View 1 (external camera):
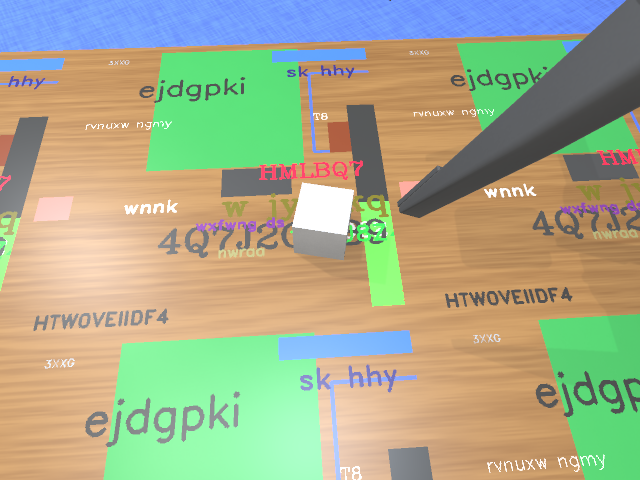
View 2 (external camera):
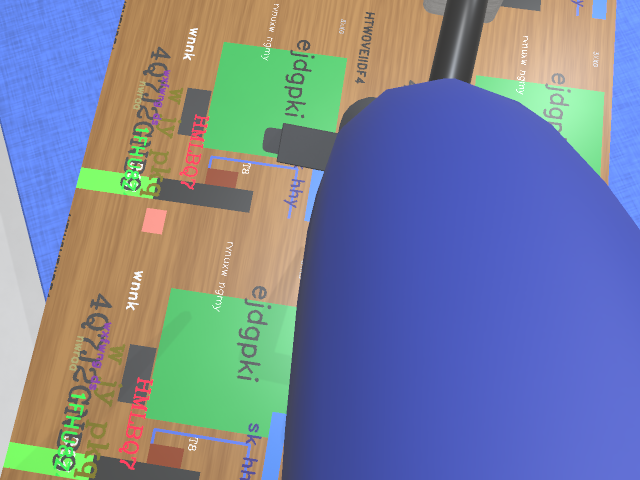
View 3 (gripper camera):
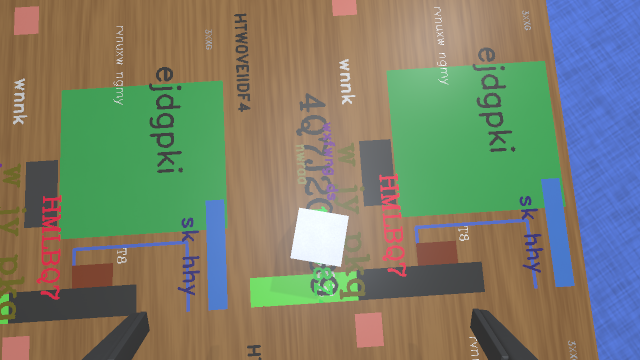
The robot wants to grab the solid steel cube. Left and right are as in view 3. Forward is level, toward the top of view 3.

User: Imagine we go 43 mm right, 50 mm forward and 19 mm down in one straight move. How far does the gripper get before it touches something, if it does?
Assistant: All the way
